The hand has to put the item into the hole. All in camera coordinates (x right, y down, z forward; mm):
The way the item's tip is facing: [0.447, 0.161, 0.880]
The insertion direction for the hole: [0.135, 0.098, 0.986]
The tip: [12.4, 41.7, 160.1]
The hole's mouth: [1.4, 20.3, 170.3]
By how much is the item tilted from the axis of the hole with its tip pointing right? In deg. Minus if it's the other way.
19

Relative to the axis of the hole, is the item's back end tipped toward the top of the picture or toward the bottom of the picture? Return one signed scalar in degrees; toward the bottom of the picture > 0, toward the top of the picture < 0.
-4

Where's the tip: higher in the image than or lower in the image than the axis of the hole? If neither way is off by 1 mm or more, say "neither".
lower

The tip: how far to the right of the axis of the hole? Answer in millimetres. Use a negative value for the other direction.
12.0
